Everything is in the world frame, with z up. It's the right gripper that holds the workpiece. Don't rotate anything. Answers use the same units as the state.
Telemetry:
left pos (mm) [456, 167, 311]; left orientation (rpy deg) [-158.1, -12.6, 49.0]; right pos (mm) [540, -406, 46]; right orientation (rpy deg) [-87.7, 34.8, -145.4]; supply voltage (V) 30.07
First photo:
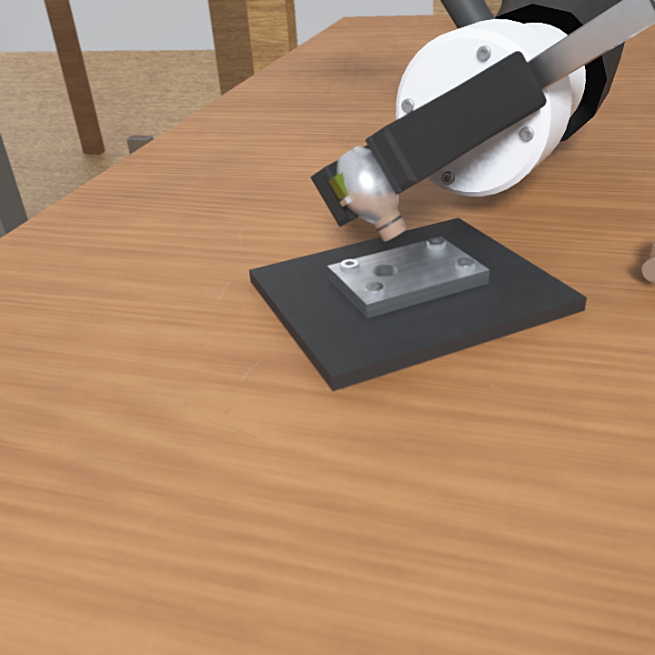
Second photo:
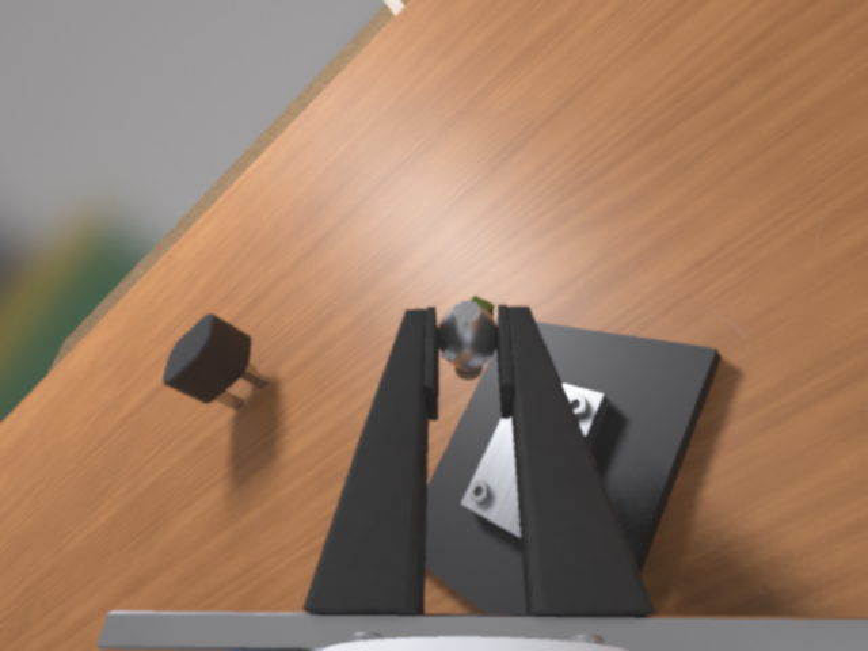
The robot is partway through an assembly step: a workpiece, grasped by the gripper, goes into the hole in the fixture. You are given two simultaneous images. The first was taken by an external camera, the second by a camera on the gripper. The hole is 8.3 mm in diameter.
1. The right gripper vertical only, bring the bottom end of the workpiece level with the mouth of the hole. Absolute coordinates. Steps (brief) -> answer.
Now at [540, -406, 46]
Move by [0, 0, -21]
x: 540 + 0 = 540
y: -406 + 0 = -406
z: 46 - 21 = 25
Final answer: [540, -406, 25]
